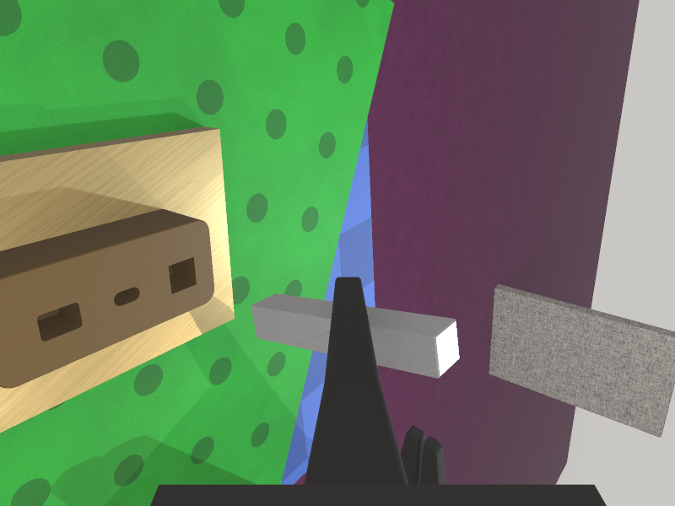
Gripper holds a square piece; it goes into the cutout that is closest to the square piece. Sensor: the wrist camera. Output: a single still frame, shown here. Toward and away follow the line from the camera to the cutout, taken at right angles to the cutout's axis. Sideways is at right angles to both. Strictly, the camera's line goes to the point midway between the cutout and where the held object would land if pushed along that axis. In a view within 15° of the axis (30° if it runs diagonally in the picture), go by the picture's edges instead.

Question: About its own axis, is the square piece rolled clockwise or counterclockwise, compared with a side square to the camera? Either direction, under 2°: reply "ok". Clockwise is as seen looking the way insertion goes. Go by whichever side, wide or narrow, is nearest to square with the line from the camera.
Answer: counterclockwise
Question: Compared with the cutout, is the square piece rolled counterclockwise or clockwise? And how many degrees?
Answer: 0°
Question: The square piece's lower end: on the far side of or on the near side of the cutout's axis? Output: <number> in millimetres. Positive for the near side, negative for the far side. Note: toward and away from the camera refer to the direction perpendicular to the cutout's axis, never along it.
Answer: 2
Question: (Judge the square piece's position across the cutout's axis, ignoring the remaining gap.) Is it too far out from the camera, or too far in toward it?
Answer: Too far in toward the camera, 2 mm.
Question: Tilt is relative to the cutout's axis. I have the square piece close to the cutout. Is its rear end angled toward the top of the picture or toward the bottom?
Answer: Top
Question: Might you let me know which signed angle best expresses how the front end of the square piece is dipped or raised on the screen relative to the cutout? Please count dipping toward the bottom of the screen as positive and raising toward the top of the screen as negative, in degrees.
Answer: +8°
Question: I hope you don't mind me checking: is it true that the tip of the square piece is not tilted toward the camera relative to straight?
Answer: Yes
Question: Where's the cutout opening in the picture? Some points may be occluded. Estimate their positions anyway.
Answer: [182, 275]
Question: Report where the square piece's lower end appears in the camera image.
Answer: [265, 315]
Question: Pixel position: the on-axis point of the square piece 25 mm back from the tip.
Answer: [334, 327]
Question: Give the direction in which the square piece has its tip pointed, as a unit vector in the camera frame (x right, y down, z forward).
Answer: [-0.78, -0.05, 0.63]
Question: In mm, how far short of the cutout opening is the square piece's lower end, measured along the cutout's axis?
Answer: 41 mm
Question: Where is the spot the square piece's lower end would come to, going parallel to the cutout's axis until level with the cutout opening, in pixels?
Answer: [176, 278]
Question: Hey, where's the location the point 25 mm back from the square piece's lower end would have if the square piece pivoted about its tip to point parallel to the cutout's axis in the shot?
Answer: [335, 343]
